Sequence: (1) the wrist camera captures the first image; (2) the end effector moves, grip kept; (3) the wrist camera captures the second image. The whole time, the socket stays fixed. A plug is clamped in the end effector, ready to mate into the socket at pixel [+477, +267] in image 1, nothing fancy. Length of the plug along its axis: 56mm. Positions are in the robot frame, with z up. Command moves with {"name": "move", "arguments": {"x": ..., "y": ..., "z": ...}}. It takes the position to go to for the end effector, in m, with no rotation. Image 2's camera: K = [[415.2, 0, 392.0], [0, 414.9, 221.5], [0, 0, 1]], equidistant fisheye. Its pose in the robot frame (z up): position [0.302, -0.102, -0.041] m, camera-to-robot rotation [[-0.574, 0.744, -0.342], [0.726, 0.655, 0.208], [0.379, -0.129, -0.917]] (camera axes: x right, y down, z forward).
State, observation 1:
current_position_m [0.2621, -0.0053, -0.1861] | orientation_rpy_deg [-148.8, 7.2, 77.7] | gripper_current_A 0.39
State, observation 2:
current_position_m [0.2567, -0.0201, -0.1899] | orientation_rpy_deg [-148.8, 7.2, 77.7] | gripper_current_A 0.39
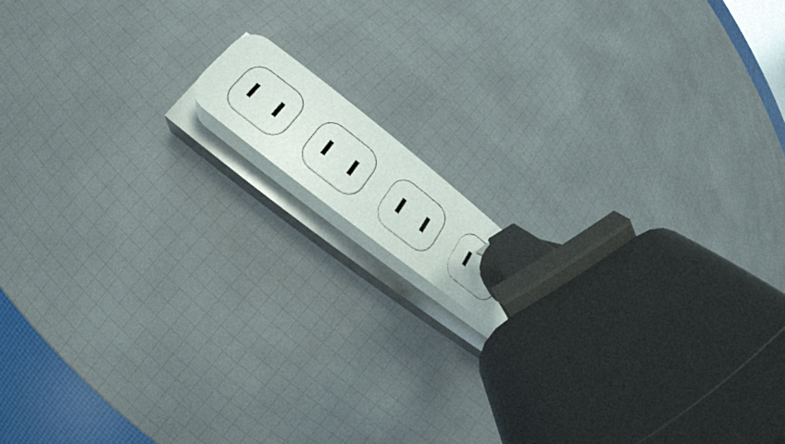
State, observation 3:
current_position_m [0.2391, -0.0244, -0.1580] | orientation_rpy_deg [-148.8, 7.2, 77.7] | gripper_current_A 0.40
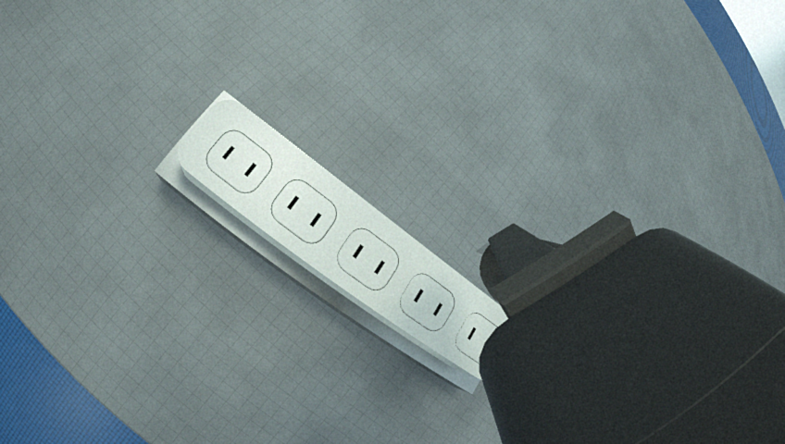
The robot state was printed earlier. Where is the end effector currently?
[0.2391, -0.0244, -0.1580]

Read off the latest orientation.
[-148.8, 7.2, 77.7]

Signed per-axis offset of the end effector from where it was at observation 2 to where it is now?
[-0.0176, -0.0043, 0.0319]
